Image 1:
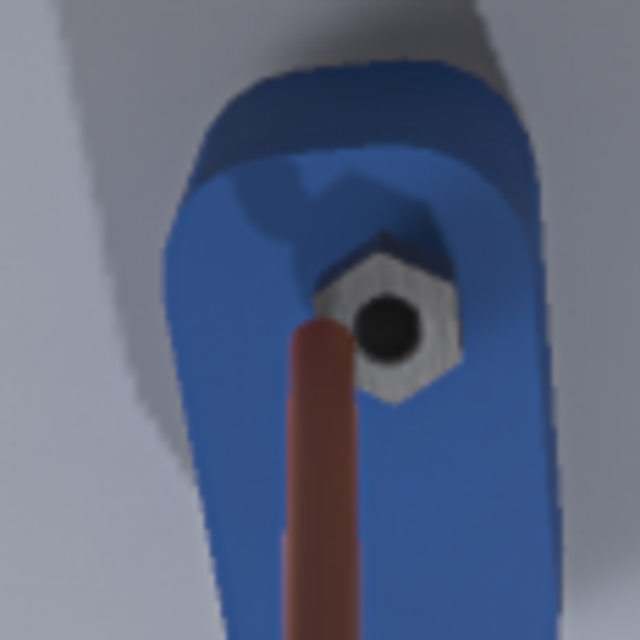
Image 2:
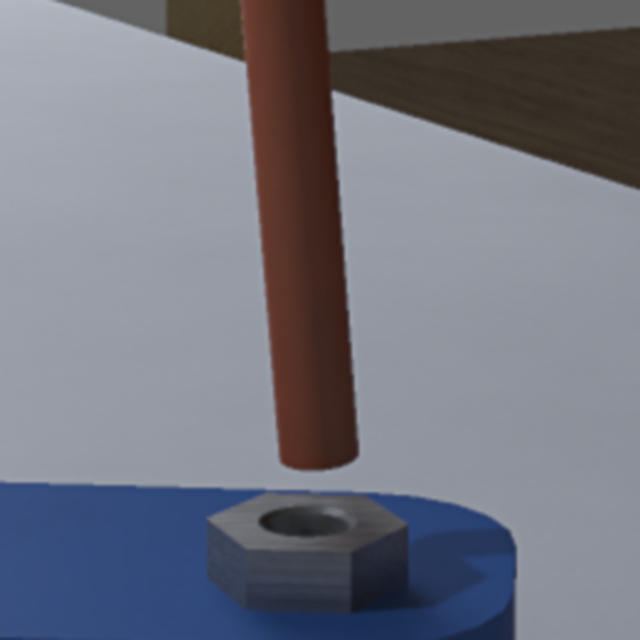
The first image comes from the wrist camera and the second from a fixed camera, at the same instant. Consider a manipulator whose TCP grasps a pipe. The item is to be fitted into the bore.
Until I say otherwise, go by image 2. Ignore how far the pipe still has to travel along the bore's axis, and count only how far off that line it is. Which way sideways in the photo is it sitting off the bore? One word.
right
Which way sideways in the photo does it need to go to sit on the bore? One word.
left
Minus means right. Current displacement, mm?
-0.9 mm
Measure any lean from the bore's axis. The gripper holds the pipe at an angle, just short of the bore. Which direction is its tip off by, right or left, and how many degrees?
Right, 4 degrees
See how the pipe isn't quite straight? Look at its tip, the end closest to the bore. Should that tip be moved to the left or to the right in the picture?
Left
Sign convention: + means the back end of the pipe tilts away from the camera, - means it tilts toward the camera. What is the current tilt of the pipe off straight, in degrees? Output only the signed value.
-5
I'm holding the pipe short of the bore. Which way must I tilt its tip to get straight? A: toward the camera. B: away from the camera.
A
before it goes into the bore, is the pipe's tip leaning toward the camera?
no
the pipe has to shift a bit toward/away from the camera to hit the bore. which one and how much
toward, 5.5 mm
